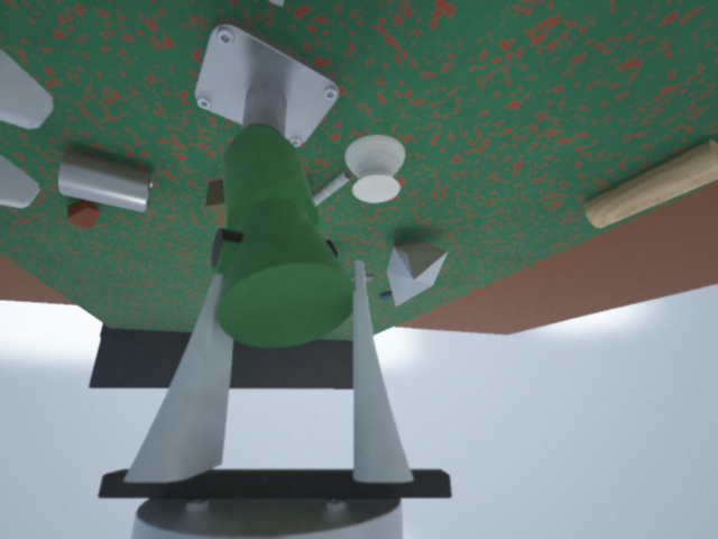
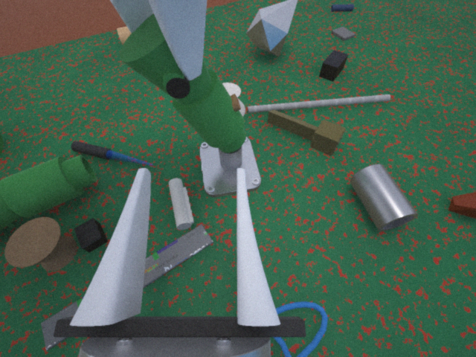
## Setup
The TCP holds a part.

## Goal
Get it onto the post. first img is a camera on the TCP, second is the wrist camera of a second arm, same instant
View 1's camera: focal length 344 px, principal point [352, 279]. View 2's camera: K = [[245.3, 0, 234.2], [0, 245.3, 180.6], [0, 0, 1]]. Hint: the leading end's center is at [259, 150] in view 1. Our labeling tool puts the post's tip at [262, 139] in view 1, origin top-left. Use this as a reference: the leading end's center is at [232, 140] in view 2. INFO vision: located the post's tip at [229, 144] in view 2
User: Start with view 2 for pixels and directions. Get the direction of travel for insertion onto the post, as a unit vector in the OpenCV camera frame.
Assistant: [0.03, 0.54, 0.84]

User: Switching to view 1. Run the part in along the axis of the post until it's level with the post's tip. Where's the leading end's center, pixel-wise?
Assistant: [260, 142]

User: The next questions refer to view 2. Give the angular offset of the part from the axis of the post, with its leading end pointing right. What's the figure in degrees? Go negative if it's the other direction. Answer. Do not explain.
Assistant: 24

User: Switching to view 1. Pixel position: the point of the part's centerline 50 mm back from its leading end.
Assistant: [272, 215]

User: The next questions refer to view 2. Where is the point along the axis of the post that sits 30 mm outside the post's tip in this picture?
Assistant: [227, 117]

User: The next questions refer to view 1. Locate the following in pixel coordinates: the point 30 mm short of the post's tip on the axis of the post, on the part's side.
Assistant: [257, 191]

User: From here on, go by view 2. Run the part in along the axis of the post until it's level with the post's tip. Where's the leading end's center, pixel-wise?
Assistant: [232, 144]

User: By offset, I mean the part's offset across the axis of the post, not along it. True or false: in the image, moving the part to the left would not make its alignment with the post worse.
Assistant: True

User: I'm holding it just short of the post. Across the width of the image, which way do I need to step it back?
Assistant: To the left.

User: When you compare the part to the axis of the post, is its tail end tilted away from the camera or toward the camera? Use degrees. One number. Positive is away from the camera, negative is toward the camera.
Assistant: -1

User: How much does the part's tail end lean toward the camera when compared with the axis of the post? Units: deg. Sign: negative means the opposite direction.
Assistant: 1

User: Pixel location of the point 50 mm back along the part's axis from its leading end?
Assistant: [199, 97]
